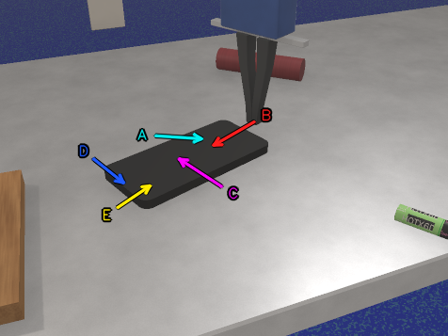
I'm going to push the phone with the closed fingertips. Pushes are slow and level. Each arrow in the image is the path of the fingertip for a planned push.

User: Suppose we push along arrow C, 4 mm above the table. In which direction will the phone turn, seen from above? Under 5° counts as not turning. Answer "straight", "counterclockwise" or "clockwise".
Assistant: clockwise
